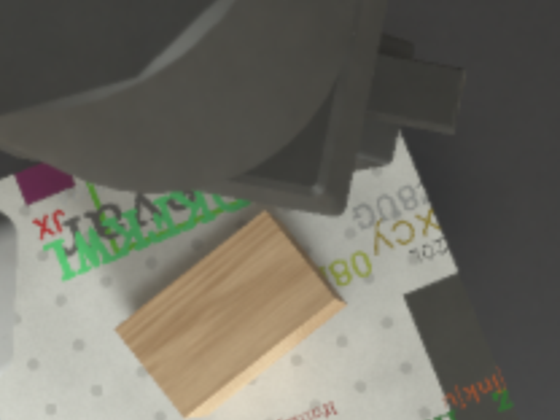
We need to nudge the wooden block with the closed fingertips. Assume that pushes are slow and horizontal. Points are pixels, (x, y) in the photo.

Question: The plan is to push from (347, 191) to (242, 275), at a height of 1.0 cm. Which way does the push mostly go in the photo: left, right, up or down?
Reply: left

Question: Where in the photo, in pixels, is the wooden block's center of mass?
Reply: (235, 316)

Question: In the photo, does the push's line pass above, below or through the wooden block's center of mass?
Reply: Above it

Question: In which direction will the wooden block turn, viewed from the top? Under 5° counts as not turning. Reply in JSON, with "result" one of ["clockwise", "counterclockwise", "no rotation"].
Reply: {"result": "counterclockwise"}
